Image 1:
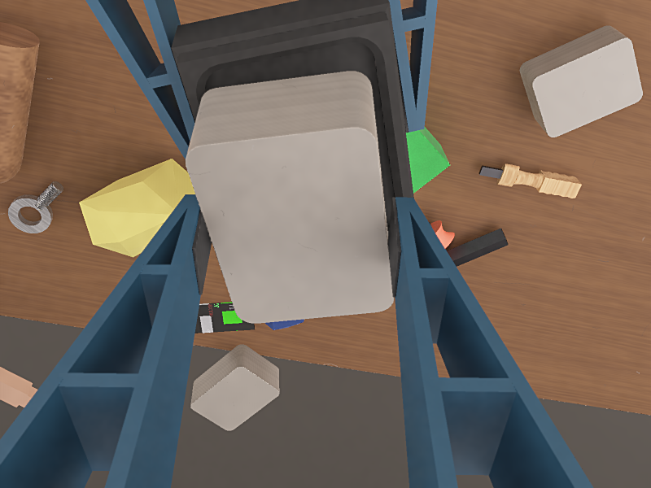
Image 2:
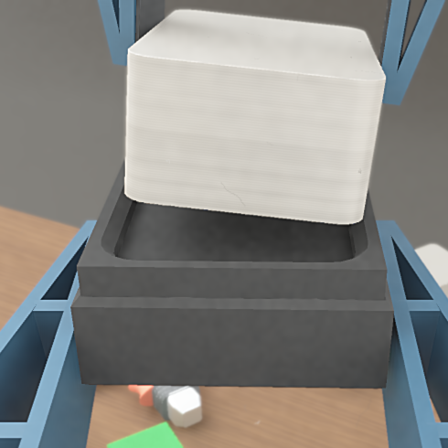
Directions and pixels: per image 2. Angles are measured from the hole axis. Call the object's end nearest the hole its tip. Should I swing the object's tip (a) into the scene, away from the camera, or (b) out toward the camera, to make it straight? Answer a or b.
a
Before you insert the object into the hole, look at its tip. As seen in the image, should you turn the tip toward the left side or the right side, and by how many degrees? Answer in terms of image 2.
The right side, 5.6 degrees
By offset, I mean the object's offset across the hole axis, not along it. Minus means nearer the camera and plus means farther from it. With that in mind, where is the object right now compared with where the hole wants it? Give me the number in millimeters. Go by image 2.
+1.1 mm
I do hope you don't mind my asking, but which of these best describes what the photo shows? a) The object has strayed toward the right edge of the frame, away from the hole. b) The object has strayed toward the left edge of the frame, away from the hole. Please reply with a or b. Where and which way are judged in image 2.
a
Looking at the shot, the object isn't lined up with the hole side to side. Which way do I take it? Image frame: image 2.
Left
